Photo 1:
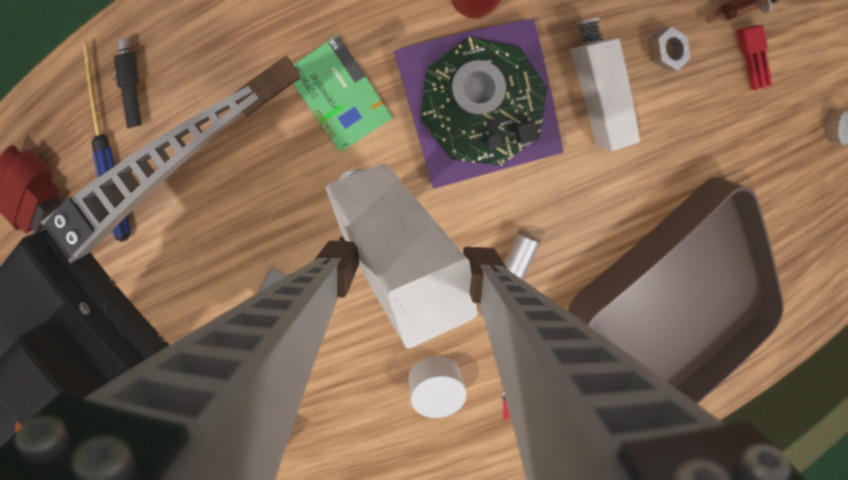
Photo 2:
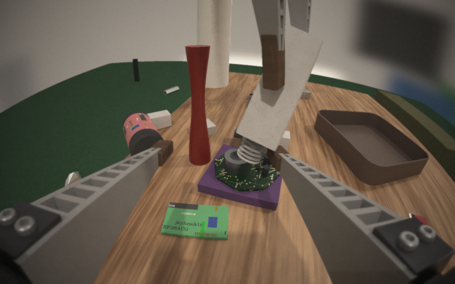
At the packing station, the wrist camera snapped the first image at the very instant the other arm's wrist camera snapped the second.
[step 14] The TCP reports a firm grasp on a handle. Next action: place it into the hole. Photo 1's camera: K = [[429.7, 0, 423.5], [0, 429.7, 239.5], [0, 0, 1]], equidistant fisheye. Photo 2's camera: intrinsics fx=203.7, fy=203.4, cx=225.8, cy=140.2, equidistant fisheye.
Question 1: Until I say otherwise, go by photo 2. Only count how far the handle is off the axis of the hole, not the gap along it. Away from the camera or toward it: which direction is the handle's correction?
Away from the camera.
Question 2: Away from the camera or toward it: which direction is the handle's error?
Toward the camera.
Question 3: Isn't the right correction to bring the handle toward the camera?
No
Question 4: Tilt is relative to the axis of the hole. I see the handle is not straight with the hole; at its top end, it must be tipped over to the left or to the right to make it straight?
It must be tipped to the left.
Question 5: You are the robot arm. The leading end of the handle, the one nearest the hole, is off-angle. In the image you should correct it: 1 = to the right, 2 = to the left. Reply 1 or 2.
1
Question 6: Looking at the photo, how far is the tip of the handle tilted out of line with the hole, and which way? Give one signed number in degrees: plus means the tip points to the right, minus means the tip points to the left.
-18°
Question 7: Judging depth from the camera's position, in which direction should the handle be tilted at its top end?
Toward the camera's position
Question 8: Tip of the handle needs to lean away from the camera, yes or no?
Yes
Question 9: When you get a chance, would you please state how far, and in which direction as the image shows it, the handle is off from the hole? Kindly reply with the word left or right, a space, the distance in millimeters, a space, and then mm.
right 8.1 mm
